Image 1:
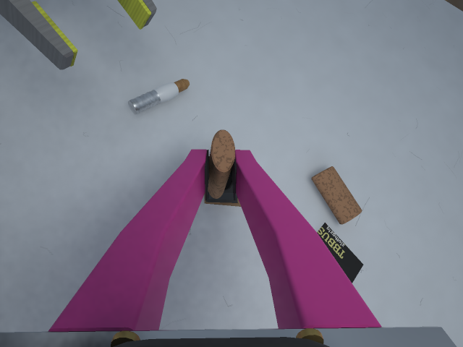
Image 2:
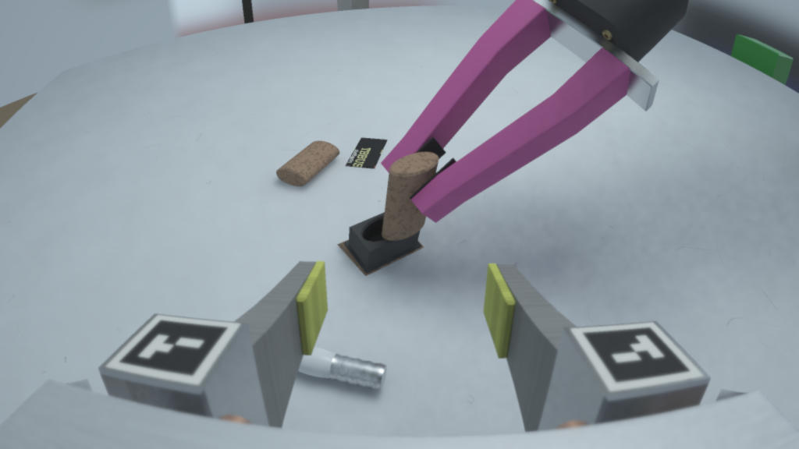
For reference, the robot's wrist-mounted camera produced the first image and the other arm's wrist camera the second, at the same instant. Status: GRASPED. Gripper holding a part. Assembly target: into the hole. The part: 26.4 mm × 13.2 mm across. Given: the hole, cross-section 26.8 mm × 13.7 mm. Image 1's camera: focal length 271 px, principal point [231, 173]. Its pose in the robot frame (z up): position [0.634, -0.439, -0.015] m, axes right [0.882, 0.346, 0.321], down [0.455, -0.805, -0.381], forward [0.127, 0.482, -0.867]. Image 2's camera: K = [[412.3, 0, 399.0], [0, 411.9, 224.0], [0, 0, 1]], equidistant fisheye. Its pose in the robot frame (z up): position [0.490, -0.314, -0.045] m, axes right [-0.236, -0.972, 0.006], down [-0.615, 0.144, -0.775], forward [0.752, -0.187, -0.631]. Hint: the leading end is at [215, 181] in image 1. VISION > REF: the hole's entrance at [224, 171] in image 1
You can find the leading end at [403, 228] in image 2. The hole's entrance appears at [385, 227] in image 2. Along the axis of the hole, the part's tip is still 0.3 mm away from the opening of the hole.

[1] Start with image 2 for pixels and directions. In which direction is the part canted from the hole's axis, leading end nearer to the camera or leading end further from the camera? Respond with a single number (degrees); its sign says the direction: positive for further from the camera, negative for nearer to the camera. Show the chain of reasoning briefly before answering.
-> If it were straight, the part would be seen about 42° from end-on
It's seen about 42° from end-on
Its rear end leans 42 - 42 = 0°
So: 0

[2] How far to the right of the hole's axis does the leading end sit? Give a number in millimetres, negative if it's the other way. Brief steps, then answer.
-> Leading end at [403, 228], hole at [385, 227]
Gap along the axis ≈ 0.3 mm
Pushed straight in, it lands at [403, 229]
Its miss has a component of 18.3 px to the right
Scale that way ≈ 1.91 px/mm
Offset = 18.3 / 1.91 = 9.6 mm
So: +9.6

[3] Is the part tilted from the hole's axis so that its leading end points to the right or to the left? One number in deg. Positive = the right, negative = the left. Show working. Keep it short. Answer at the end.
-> Leading end at [403, 228]
30 mm back along its center line: [410, 186]
If it were straight, that would be at [411, 186]
The difference has a component of 0.7 px to the left
At about 2.12 px/mm, that's 0.7 / 2.12 = 0.3 mm
Its rear end leans asin(0.3 / 30) = 1° that way, so its leading end points to the right
So: +1
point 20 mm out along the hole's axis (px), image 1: [227, 158]
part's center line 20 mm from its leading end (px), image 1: [218, 168]
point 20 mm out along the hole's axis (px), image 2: [389, 200]
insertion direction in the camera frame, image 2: [-0.12, 0.66, 0.74]
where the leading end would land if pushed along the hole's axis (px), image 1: [215, 181]
